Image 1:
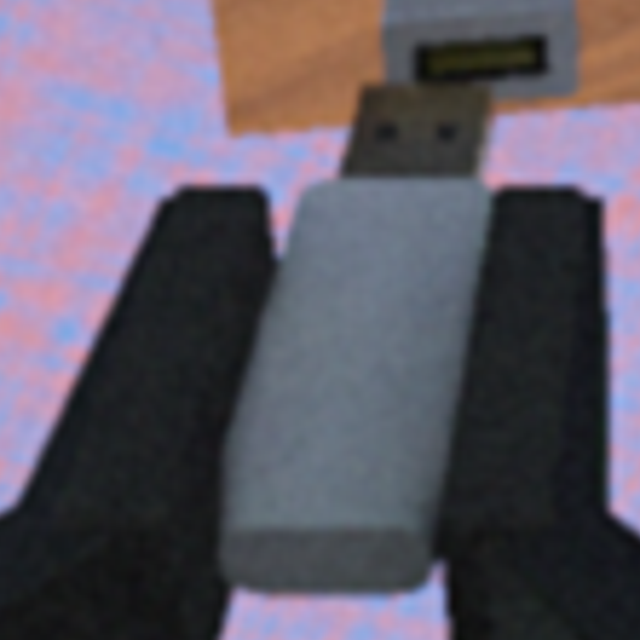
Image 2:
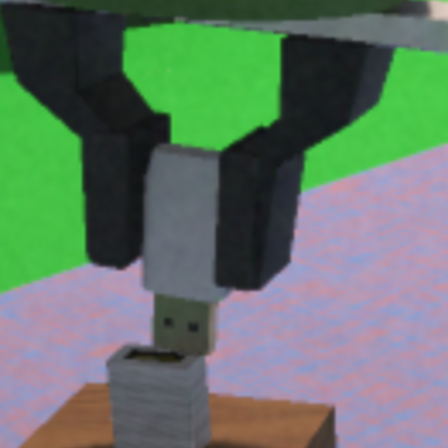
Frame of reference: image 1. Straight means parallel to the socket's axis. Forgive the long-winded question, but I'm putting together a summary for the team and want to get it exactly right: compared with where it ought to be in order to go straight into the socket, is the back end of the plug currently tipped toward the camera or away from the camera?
Away

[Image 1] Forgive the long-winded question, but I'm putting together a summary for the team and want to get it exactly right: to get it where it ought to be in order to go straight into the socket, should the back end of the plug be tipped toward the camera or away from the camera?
Toward

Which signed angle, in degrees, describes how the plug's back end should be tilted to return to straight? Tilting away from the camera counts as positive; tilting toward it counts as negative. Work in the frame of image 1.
-3°

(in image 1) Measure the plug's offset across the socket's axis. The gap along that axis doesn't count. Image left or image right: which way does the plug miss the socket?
Image left

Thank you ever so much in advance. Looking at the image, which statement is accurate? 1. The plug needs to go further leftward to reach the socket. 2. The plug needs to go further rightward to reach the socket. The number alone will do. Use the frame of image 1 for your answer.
2

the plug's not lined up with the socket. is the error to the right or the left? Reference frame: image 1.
to the left

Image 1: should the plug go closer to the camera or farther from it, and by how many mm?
closer to the camera, 4 mm

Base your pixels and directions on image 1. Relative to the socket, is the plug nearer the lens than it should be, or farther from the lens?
Farther

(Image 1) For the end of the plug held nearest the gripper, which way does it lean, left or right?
left

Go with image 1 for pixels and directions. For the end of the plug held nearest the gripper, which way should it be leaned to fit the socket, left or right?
right
